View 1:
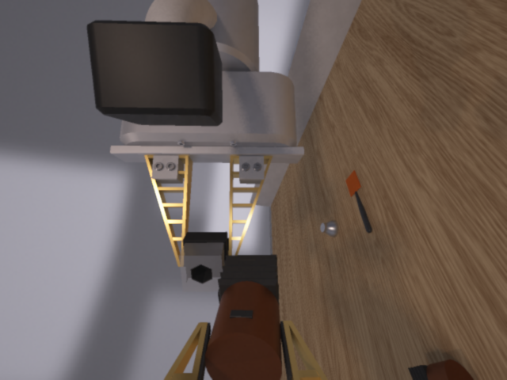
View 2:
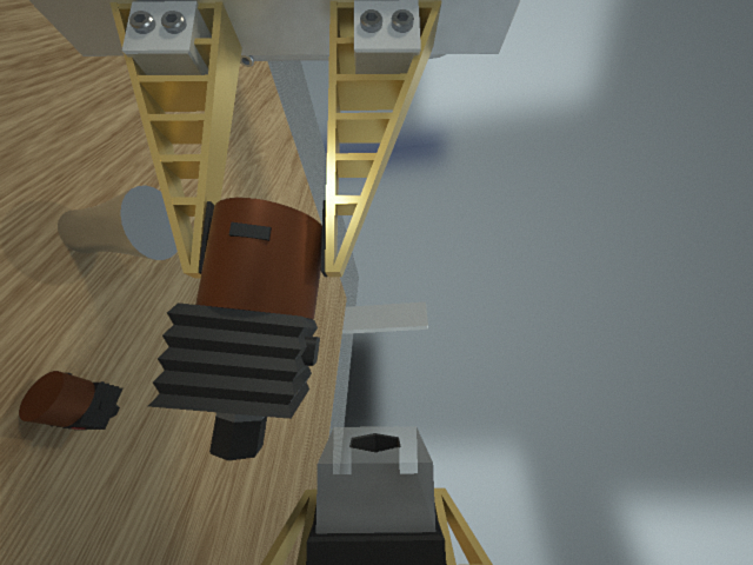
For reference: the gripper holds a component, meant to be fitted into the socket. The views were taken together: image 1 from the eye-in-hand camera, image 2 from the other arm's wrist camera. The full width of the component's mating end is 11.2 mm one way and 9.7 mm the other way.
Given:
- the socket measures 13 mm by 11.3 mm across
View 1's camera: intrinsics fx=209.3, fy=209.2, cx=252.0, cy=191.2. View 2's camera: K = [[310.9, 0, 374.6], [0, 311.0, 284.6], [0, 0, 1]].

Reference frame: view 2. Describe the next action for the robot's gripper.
Tilt the component's back end 6° left, pivoting on its tip. Twist it 5° clockwise, as seen from its back end. Move the component 31.4 mm right and 1.2 mm farther from the camera. Then push it straight in.
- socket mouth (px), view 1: [201, 274]
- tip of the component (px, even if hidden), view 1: [254, 264]
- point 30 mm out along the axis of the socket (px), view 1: [188, 321]
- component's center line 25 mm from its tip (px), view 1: [250, 299]
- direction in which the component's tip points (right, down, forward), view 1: [0.08, -0.32, 0.94]
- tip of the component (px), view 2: [237, 451]
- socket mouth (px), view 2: [375, 441]
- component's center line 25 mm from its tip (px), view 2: [255, 337]
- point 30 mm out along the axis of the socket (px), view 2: [374, 318]
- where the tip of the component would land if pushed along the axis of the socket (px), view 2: [236, 454]
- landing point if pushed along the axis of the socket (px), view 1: [254, 263]
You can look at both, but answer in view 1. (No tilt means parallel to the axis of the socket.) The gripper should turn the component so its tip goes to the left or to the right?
So the tip goes to the left.
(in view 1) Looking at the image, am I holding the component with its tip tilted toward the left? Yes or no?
No
